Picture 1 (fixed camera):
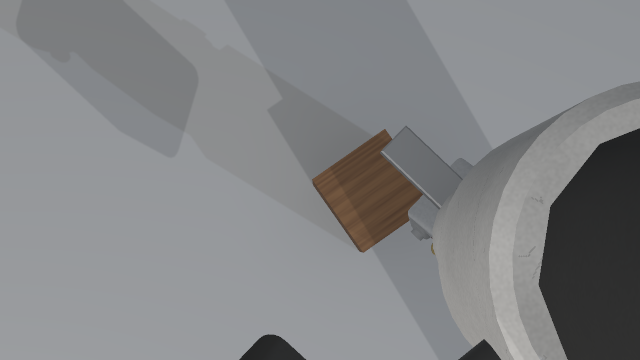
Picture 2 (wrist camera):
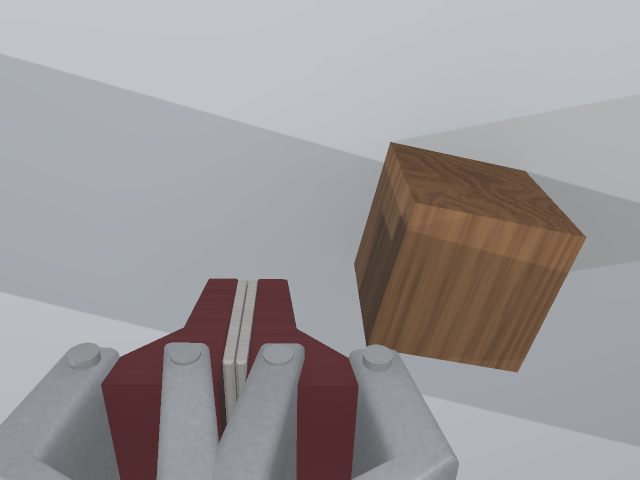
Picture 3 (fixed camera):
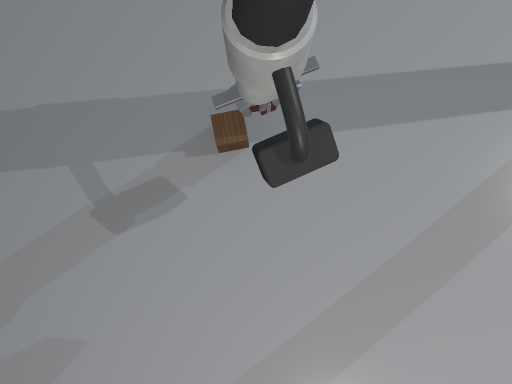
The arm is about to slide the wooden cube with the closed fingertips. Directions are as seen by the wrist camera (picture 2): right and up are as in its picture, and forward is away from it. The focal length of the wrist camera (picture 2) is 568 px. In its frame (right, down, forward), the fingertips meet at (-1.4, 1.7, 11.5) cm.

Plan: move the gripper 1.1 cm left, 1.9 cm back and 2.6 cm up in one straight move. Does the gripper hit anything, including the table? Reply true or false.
false

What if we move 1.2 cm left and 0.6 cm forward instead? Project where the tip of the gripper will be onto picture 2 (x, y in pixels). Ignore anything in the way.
(197, 318)

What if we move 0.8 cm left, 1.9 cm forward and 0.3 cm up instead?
(227, 300)
